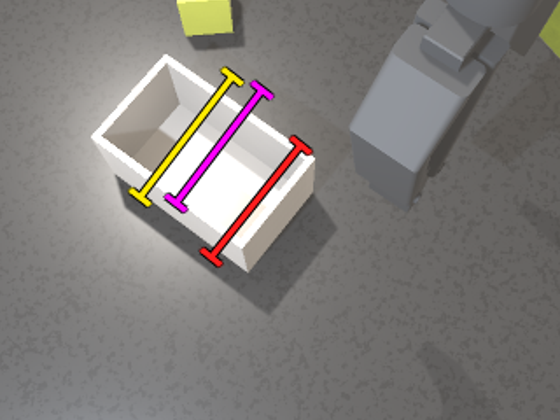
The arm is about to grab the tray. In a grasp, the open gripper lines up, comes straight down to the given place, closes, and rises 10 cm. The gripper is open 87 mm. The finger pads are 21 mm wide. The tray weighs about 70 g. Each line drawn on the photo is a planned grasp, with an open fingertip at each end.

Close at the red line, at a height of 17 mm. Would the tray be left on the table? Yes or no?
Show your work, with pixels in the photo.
Open fingertips: (211, 257) and (300, 145)
Way in: clear.
The fingers overlap it by 30 mm from their tips.
Width at the pads: 64 mm
Once gripped, the pads press on it head-on.
Weight: about 70 g
Center of mass: (209, 169), 34 mm horizontally from the middle of where it's gripped
The pads can hold that.
Answer: No
